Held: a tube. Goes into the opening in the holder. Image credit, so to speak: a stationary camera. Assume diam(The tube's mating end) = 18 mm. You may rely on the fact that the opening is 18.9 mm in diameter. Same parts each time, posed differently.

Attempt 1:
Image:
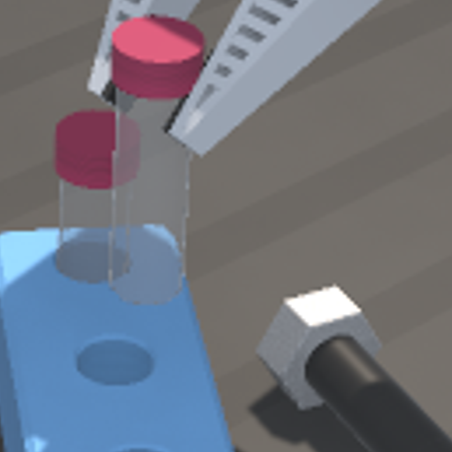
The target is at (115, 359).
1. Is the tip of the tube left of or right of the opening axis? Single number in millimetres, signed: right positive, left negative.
6.4
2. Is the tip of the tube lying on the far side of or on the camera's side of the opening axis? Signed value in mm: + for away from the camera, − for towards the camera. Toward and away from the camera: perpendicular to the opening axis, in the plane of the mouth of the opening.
7.4
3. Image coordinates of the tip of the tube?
(145, 286)
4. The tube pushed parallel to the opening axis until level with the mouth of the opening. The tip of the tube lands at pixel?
(142, 342)
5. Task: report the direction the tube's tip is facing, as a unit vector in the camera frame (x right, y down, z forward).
[-0.07, 0.86, 0.51]

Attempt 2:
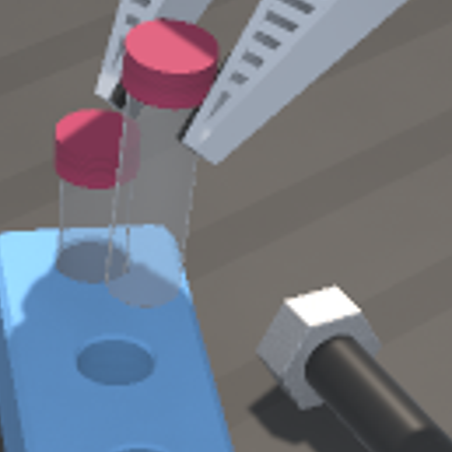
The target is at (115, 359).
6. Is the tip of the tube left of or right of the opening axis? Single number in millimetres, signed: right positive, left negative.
5.5
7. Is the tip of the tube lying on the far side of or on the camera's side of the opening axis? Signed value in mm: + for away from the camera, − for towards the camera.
-2.2
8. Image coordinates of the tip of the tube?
(142, 286)
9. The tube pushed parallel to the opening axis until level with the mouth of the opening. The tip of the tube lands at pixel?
(137, 366)
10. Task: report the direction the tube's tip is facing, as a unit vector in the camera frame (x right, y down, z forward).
[-0.13, 0.82, 0.56]

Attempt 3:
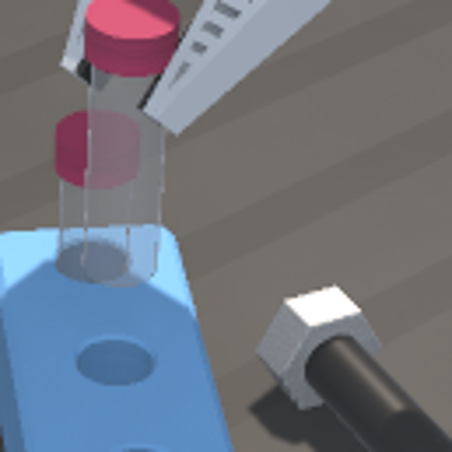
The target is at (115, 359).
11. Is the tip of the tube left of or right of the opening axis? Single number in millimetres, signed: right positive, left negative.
0.0
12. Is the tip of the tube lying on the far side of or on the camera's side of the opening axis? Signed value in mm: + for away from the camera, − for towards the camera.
0.0
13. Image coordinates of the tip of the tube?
(120, 267)
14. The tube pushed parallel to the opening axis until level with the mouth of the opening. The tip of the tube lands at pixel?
(115, 359)
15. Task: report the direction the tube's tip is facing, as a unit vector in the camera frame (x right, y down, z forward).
[-0.07, 0.86, 0.51]

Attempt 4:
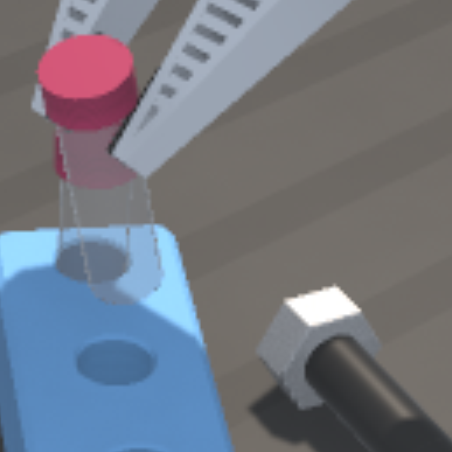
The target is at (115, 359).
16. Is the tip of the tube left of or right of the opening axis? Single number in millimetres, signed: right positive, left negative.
1.7
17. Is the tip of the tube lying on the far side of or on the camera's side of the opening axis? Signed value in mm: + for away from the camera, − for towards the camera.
1.5
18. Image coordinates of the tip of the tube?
(126, 280)
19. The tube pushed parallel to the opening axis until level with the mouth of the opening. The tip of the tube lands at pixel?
(122, 356)
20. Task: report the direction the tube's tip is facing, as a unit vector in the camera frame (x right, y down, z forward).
[0.09, 0.74, 0.67]

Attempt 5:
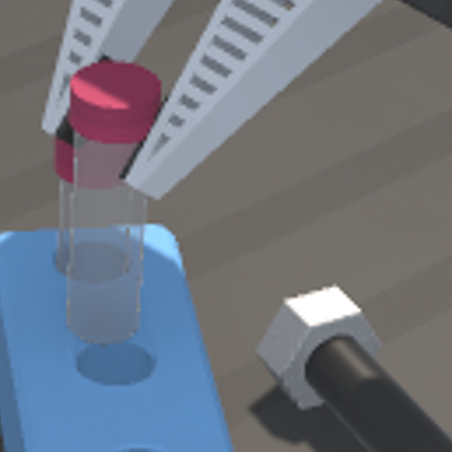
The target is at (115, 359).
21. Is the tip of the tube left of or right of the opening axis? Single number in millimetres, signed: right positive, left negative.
-3.7
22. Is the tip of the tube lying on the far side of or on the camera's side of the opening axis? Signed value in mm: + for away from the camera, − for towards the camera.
13.7
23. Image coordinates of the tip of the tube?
(102, 325)
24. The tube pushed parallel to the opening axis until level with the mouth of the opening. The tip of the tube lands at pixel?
(102, 325)
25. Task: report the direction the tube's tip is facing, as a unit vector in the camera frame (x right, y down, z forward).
[-0.08, 0.86, 0.50]

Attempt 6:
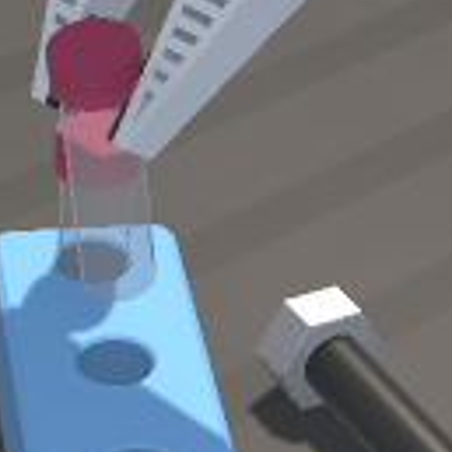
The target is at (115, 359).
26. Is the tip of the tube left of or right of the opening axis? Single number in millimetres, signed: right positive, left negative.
0.0
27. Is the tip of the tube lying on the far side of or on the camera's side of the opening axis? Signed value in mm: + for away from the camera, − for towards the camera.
-2.5
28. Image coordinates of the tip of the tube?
(119, 278)
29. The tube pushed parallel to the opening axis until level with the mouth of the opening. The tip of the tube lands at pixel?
(114, 365)
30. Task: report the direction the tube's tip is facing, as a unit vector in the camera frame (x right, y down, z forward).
[0.05, 0.79, 0.61]

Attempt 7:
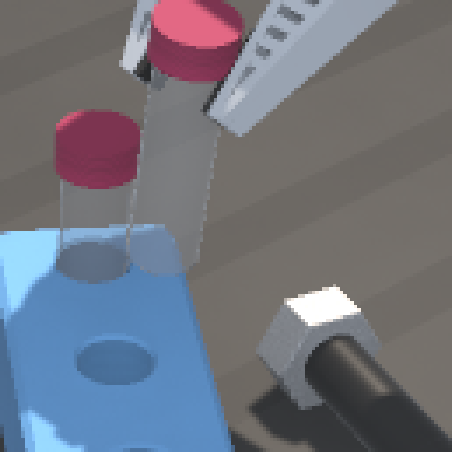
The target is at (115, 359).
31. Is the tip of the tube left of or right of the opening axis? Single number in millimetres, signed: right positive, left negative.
9.9
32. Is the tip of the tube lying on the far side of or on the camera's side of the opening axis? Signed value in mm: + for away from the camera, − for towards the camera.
12.9
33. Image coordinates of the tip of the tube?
(161, 254)
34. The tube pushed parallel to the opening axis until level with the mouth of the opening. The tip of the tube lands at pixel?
(157, 330)
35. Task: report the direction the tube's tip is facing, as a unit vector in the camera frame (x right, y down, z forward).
[-0.14, 0.81, 0.56]

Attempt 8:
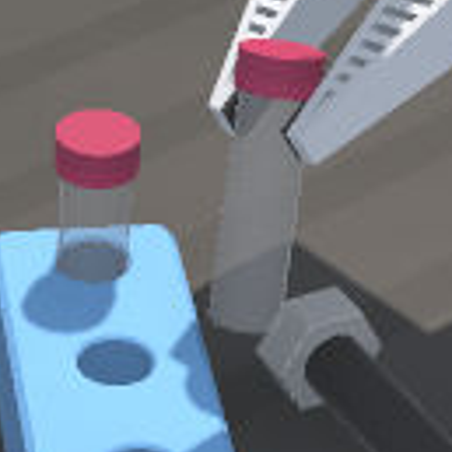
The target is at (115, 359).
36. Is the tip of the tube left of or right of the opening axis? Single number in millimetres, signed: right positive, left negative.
31.2
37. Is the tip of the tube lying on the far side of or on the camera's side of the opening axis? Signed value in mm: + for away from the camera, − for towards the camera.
11.7
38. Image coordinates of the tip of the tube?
(244, 323)
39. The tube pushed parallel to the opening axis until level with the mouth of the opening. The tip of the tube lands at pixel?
(242, 339)
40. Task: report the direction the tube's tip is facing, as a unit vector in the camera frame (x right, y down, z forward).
[-0.14, 0.97, 0.21]
